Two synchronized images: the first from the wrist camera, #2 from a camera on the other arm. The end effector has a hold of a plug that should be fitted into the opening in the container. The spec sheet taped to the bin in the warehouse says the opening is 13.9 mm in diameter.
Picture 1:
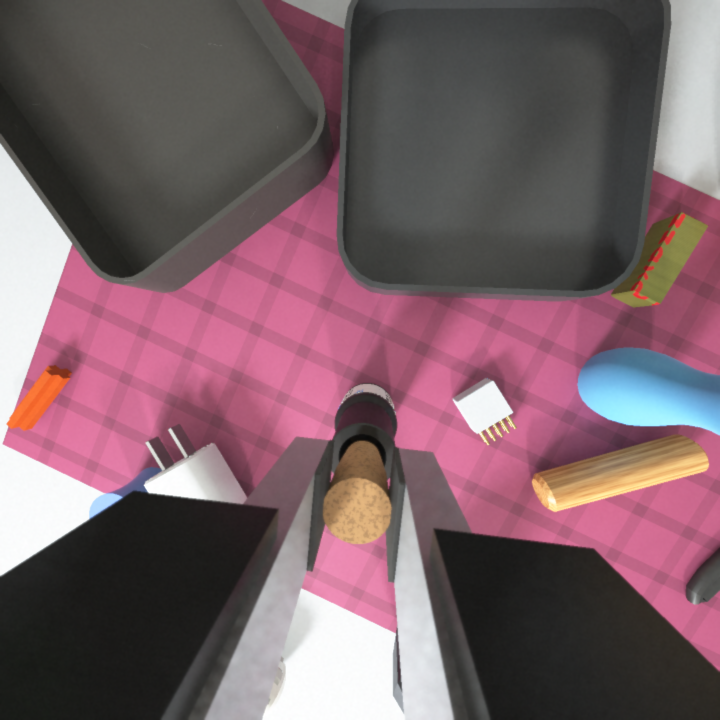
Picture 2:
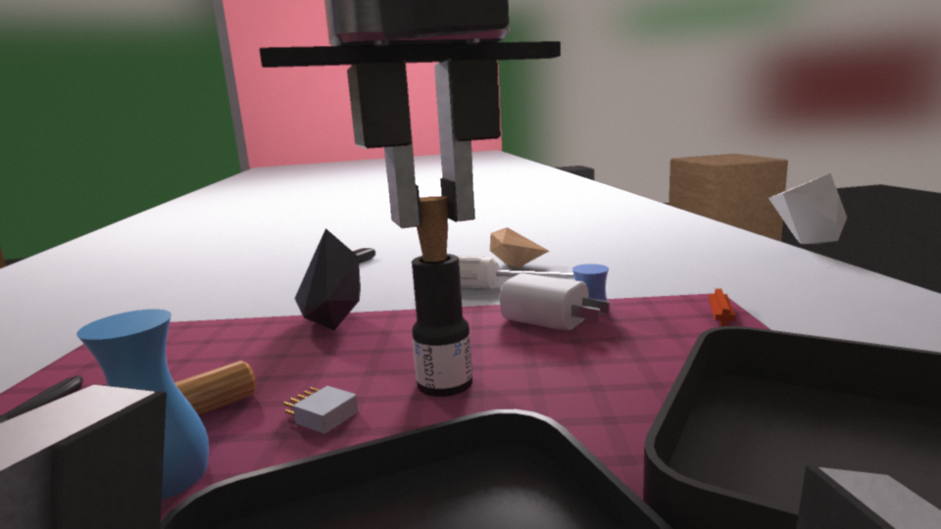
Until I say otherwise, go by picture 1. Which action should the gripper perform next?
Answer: It's lined up and straight, so guide it straight in.

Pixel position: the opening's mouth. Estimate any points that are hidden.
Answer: (362, 457)

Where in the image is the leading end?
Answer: (362, 457)

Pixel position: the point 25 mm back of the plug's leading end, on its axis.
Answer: (357, 509)

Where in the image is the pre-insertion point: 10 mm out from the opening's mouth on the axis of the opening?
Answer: (360, 473)

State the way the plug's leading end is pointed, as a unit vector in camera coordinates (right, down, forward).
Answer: [0.05, -0.09, 0.99]

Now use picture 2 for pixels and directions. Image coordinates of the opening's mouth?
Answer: (435, 259)

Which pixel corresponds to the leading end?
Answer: (434, 258)

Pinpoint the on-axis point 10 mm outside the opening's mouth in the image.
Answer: (433, 235)

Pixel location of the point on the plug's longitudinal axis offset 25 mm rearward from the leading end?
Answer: (430, 199)

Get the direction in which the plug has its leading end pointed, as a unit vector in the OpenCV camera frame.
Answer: [0.06, 0.96, 0.26]

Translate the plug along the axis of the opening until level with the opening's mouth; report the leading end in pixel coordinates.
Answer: (434, 259)

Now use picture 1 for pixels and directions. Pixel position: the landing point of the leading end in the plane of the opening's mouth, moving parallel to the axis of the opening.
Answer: (362, 457)
